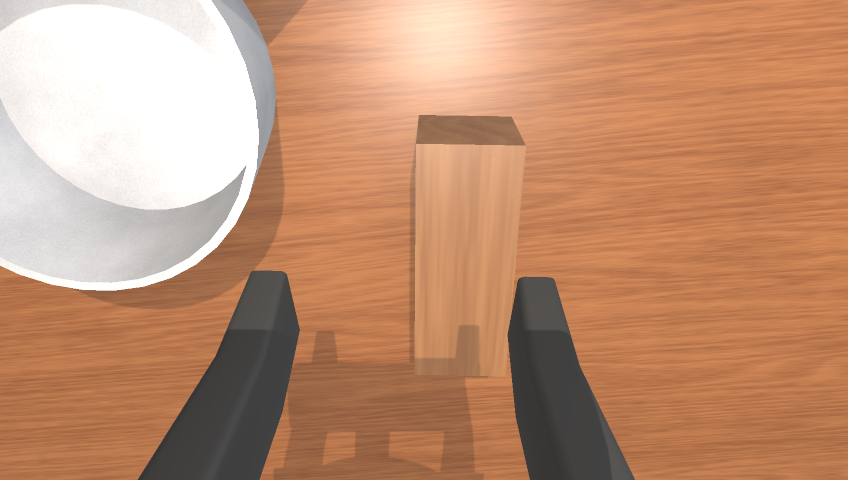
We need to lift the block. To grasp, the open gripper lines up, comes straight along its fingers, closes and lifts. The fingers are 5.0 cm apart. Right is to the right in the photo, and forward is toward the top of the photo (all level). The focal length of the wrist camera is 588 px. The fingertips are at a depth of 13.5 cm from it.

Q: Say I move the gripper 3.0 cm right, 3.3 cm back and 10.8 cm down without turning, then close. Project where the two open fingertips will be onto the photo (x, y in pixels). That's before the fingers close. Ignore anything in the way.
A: (427, 237) and (547, 240)

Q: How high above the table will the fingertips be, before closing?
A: 3.0 cm

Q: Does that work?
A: No.

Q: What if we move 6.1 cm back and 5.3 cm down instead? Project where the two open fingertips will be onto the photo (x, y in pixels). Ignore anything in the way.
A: (342, 372) and (483, 376)

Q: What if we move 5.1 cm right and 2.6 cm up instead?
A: (532, 380) and (800, 386)
